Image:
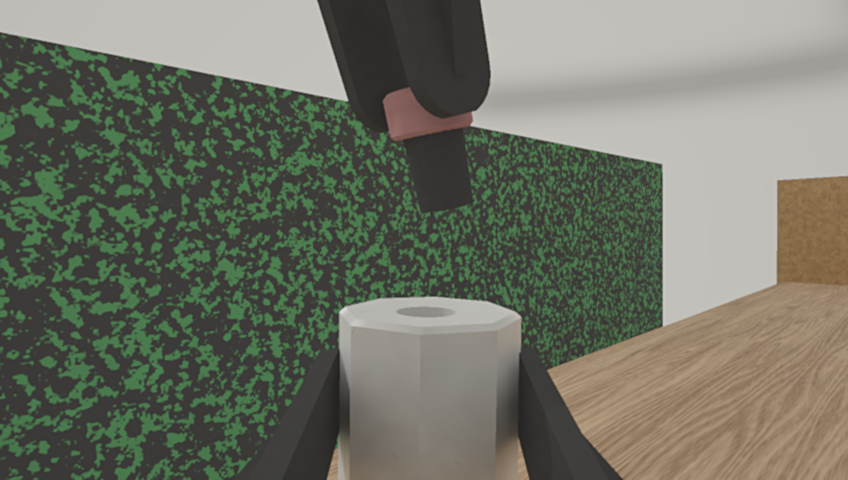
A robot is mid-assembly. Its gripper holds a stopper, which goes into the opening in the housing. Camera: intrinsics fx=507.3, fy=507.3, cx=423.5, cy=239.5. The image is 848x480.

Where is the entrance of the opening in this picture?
[426, 311]

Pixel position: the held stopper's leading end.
[446, 206]

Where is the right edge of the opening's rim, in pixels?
[456, 312]

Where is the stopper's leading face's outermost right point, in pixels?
[473, 201]

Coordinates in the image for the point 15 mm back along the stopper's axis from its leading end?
[435, 146]

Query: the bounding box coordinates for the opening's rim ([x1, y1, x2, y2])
[395, 306, 456, 317]

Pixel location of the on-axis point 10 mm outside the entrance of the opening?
[426, 271]

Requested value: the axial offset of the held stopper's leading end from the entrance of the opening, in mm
26

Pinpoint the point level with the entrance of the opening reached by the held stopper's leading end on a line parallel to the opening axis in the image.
[445, 309]

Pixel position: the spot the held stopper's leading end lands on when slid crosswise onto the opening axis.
[427, 205]

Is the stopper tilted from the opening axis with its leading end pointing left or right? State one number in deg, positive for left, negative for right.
-12

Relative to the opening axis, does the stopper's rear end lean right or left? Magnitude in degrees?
12° left

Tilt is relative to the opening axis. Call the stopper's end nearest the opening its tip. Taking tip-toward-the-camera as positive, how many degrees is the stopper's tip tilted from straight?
-9 degrees

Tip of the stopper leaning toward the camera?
No

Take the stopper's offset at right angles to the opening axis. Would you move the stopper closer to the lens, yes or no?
Yes

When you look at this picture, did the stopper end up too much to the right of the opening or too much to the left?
right

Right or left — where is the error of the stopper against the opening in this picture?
Right
